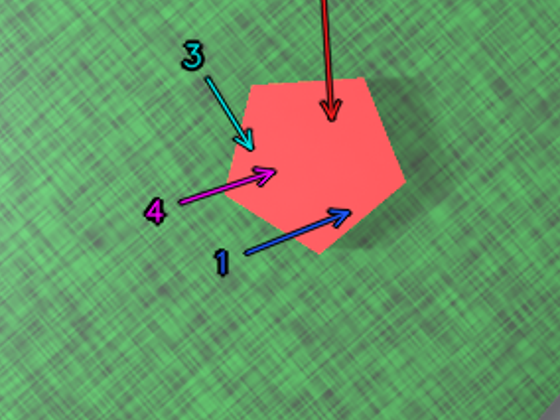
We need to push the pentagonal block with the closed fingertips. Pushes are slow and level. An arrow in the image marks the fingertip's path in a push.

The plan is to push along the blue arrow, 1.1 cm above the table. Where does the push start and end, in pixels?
From (246, 253) to (347, 212)

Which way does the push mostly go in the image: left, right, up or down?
right

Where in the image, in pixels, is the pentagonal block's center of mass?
(311, 158)

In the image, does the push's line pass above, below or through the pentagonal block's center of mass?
Below it

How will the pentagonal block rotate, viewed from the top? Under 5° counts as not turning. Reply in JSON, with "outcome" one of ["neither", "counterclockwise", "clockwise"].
{"outcome": "counterclockwise"}
